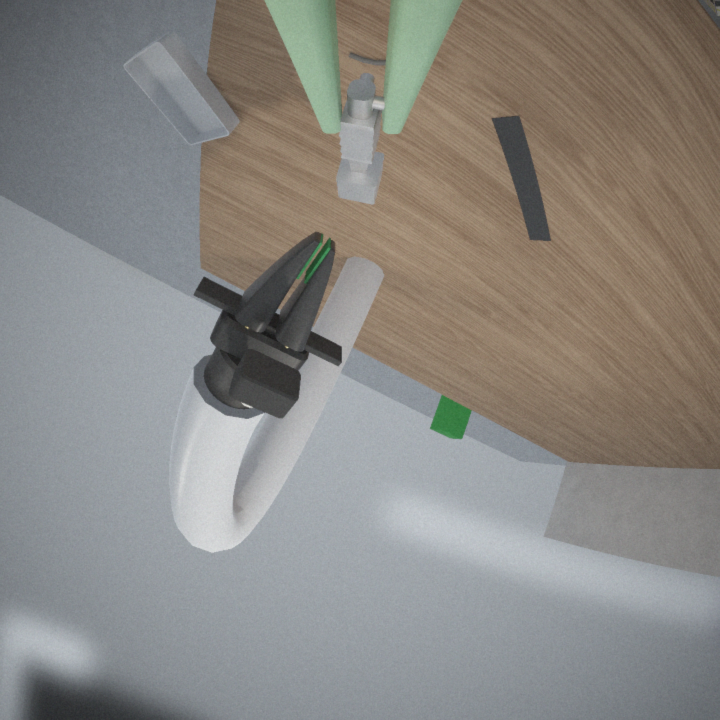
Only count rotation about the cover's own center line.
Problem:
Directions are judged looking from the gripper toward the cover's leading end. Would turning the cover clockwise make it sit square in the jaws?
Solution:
no
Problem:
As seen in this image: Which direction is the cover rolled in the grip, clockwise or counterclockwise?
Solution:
clockwise
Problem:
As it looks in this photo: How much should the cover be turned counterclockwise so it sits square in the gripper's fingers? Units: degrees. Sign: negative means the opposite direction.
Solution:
13
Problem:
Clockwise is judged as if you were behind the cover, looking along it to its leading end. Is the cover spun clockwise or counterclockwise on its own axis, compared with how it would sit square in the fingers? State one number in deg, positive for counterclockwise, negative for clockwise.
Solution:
-13
